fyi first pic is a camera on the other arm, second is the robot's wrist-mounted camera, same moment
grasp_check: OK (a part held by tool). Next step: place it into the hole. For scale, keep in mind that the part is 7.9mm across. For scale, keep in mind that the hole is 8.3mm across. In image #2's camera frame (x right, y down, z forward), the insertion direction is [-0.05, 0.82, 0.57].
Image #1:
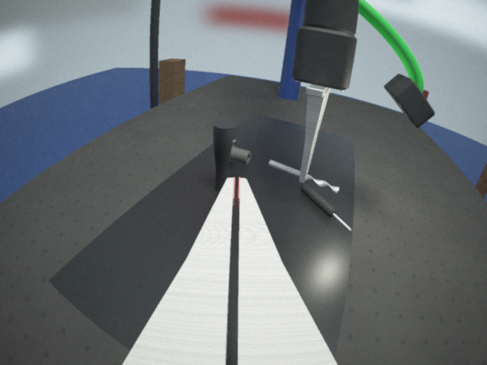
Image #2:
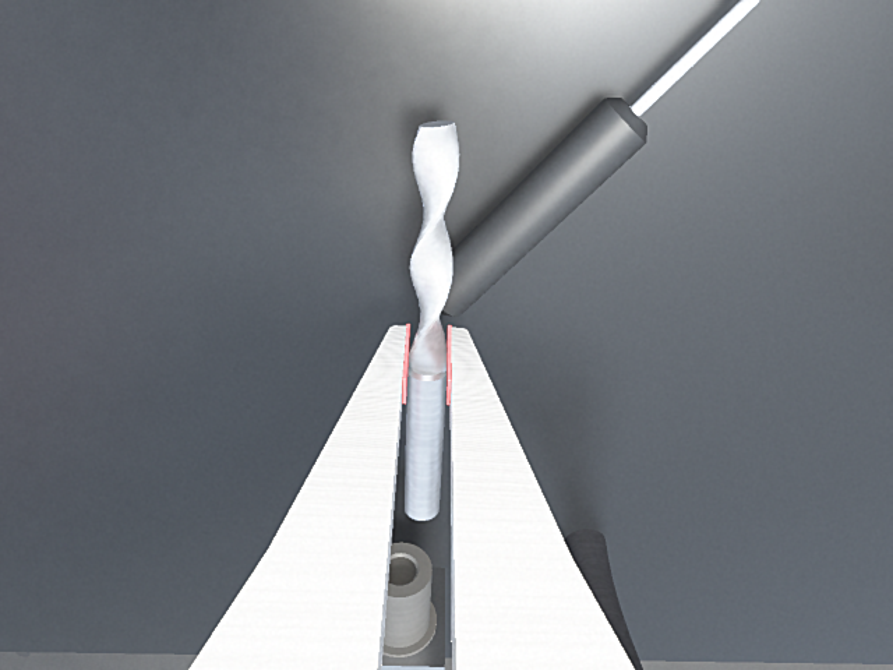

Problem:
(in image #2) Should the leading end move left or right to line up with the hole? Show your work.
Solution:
Leading end at (421, 510), hole at (400, 568)
Gap along the axis ≈ 27.5 mm
Pushed straight in, it lands at (419, 584)
Its miss has a component of 19.1 px right
Scale that way ≈ 3.97 px/mm
Offset = 19.1 / 3.97 = 4.8 mm
Answer: left

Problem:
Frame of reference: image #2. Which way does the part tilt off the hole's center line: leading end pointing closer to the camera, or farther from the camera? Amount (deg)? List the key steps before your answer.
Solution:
Leading end at (421, 510)
50 mm back along its center line: (429, 313)
If it were straight, that would be at (428, 326)
The difference has a component of 13.8 px farther from the camera
At about 2.95 px/mm, that's 13.8 / 2.95 = 4.7 mm
Its back end leans asin(4.7 / 50) = 5° that way, so its leading end points closer to the camera
Answer: 5 deg closer

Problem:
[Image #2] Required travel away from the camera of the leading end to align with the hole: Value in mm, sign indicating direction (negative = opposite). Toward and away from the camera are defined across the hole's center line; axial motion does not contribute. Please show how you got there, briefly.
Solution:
Image #2: leading end at (421, 510), hole at (400, 568)
Image #1: leading end at (269, 162), hole at (248, 157)
Let g be the gap along the axis, d the offset away from image #2's camera, and s the offset to the right in image #2
s ≈ 4.8 mm
In image #2 it looks 12.4 mm out along the axis: 0.58 g + 0.81 d - 0.02 s = 12.4
In image #1 it looks 24.3 mm out along the axis: 0.96 g + 0.15 d - 0.25 s = 24.3
Solving: g = 27.2 mm, d = -4.0 mm
Answer: 4.0
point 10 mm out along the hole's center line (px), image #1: (256, 160)
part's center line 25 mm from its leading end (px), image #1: (289, 170)
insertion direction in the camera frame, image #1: [-0.91, -0.30, 0.29]
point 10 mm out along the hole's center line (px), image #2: (400, 543)
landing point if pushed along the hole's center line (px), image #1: (247, 156)
